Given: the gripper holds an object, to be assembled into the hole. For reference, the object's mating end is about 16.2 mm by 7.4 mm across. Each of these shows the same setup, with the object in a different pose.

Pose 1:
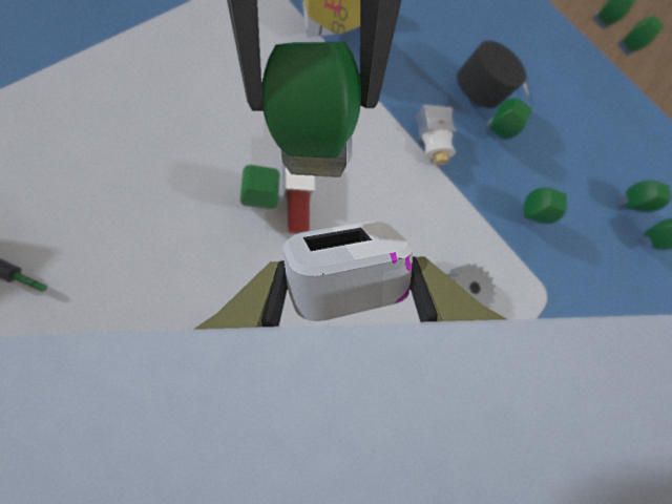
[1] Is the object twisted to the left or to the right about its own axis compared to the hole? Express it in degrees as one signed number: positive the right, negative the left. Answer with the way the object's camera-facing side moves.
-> -31
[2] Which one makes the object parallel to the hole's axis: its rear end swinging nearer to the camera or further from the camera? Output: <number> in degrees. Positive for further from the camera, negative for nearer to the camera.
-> 2
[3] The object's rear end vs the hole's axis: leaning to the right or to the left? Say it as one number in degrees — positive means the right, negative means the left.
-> 1
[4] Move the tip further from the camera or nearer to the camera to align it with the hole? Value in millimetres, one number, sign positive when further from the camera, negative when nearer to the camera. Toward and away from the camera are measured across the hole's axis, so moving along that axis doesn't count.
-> 1
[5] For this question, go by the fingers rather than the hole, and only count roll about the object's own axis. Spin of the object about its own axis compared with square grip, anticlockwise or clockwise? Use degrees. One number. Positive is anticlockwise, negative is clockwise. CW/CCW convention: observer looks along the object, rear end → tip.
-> -30
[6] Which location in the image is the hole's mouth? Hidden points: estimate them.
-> (337, 238)

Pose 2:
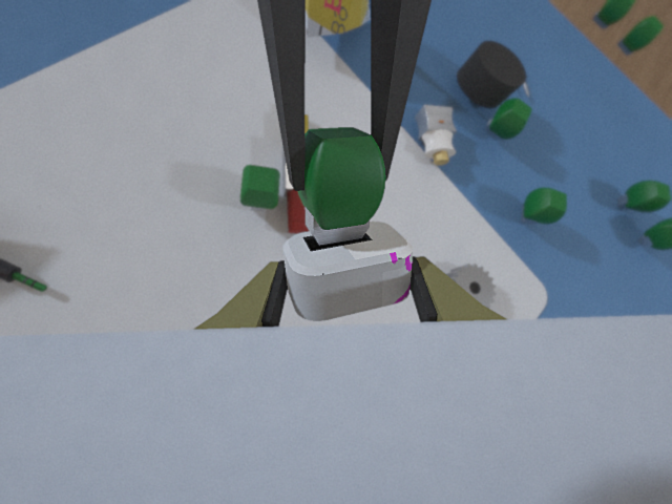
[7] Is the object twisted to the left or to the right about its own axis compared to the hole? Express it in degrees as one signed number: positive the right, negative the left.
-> 3
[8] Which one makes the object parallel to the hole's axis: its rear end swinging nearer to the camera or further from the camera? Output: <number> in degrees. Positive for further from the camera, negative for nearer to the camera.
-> -1
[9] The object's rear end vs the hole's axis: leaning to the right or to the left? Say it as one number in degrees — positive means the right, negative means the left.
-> 3
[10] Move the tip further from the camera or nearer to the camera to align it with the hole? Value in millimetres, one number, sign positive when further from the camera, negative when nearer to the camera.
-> 0
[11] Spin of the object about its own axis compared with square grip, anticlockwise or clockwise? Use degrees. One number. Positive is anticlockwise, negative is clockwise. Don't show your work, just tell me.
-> 3
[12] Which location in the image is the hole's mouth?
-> (337, 238)

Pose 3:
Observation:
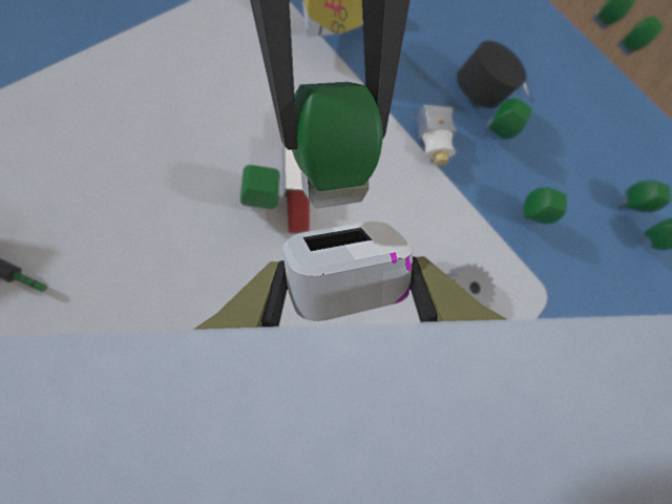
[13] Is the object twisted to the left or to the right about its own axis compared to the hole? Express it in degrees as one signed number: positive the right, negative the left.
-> 0
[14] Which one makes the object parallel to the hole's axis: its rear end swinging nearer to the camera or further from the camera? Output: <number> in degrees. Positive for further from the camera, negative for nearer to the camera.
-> 0
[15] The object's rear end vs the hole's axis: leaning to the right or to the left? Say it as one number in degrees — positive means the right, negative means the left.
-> 0
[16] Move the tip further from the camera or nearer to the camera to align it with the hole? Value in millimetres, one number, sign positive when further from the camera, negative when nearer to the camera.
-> 0
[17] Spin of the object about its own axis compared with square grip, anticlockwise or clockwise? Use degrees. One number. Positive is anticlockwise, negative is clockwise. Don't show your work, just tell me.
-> 0
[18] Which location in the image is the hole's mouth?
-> (337, 238)

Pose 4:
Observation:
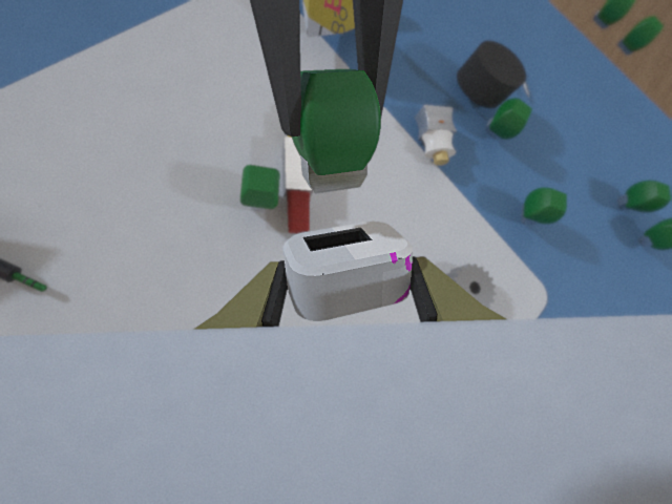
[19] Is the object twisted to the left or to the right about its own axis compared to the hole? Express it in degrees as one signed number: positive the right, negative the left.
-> 1
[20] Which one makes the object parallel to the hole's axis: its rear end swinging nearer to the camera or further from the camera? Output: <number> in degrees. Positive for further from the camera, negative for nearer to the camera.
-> 0
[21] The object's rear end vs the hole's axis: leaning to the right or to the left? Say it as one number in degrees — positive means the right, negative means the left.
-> 0
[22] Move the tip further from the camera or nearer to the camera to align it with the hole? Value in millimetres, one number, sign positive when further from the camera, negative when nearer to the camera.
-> -4
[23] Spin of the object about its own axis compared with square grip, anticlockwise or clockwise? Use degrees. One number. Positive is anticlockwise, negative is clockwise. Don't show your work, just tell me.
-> -13
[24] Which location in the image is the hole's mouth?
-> (337, 238)

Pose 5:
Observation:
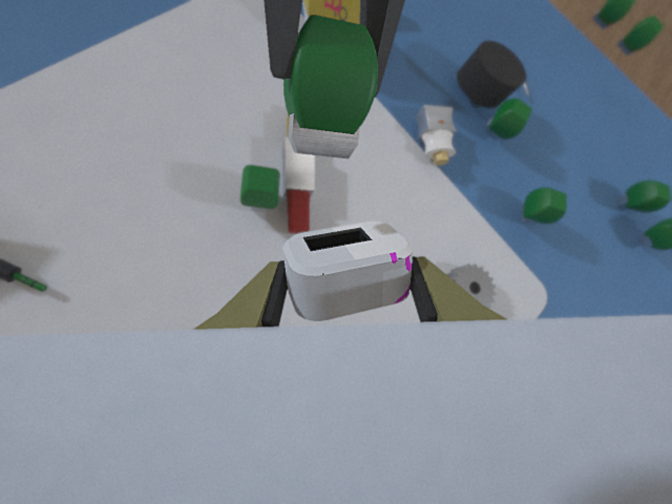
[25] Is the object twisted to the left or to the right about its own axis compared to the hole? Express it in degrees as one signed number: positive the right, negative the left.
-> -4
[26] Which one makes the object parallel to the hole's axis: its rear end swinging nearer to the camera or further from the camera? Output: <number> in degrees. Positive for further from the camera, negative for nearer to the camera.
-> -13
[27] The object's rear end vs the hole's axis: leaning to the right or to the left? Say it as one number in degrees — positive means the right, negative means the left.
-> 8
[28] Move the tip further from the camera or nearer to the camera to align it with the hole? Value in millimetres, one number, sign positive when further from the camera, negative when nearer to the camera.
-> 0
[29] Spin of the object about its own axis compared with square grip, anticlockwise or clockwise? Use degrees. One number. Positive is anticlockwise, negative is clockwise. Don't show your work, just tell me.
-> -22
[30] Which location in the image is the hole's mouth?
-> (337, 238)

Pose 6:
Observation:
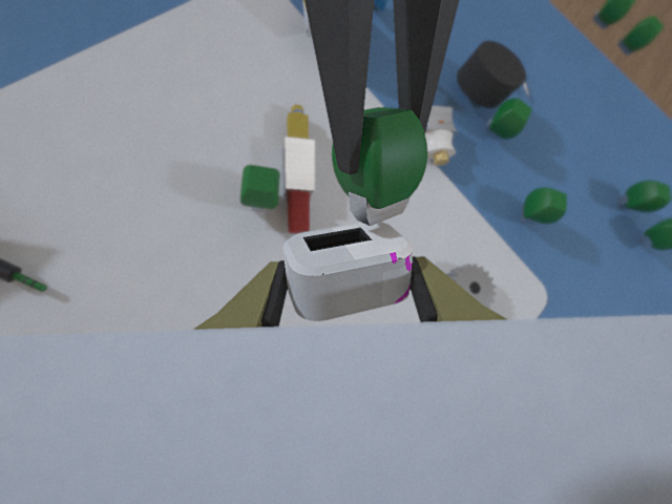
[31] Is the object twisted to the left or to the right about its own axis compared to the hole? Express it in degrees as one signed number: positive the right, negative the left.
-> 19
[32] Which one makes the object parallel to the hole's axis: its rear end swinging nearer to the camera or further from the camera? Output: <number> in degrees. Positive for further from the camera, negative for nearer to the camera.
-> 0
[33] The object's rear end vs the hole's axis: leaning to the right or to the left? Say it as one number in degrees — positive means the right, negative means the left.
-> -2
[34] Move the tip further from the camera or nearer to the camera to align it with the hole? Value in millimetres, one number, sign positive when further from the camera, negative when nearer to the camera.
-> -6
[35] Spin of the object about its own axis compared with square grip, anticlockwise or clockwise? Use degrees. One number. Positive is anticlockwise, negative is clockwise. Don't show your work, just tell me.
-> 0
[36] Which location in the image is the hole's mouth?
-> (337, 238)

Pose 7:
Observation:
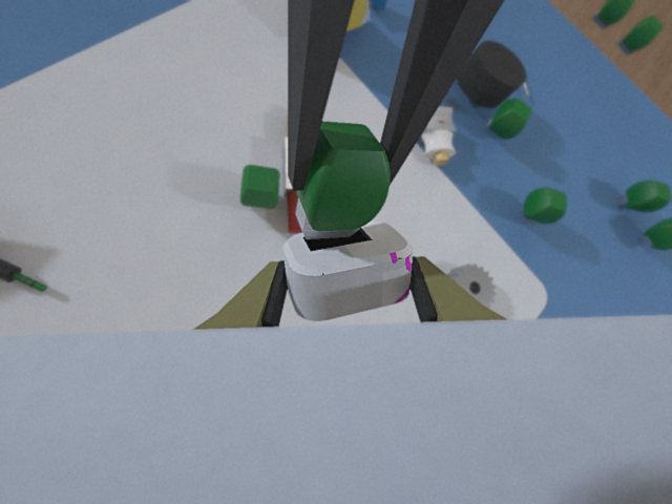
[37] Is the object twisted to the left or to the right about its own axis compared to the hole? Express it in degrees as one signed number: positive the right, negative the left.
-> 2
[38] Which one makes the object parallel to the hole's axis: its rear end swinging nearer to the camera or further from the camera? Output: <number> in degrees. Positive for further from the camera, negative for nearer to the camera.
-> 15
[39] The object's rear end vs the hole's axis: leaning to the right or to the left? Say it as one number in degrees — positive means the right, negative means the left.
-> 14
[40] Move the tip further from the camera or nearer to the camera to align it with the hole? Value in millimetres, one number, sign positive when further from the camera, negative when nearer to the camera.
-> 1
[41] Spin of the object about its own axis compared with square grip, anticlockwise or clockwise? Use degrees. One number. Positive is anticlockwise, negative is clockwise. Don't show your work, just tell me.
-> 0
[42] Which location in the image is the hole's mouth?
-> (337, 238)

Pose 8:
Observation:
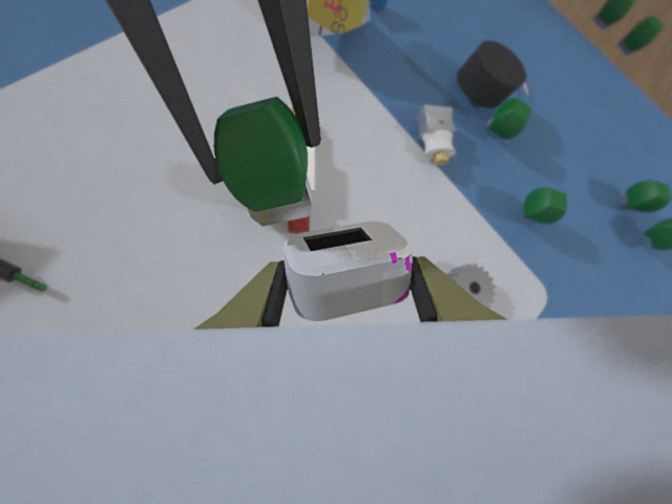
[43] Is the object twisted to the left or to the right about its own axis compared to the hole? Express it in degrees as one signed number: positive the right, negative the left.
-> -17
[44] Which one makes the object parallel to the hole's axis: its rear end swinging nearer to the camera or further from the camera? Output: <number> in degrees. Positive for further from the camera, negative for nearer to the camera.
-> 2
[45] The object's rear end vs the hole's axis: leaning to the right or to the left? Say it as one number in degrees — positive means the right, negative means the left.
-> -12
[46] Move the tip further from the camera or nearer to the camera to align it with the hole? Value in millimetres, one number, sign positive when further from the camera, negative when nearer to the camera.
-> 0
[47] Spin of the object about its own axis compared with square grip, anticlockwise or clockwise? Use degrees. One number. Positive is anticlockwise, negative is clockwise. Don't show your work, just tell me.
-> -26
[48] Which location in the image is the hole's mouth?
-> (337, 238)
